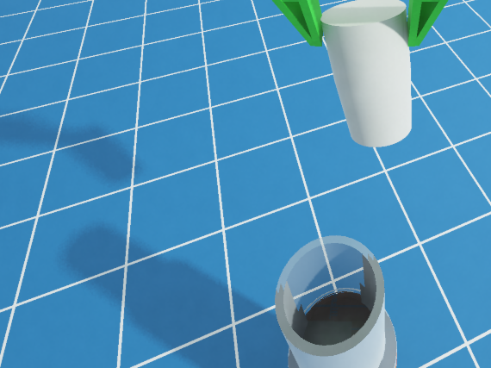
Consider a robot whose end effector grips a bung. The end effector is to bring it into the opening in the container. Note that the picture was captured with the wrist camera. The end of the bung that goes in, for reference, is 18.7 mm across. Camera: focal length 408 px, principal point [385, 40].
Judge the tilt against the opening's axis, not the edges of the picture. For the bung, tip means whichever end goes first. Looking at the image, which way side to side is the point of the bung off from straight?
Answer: Right

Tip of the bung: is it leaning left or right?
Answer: Right.

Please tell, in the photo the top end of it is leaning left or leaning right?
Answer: left

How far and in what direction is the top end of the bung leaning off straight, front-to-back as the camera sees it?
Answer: 18° away from the camera

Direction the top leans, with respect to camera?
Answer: Away from the camera.

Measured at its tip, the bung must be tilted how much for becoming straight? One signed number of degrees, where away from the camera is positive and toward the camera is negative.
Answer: +18°

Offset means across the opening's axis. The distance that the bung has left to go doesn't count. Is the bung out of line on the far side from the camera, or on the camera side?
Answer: On the far side from the camera, 32.4 mm.

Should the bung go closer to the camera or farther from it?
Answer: Closer

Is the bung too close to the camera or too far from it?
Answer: Too far

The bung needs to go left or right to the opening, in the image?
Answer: Left

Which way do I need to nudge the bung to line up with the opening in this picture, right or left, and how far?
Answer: Left, 14.6 mm

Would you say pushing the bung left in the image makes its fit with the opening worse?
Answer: No
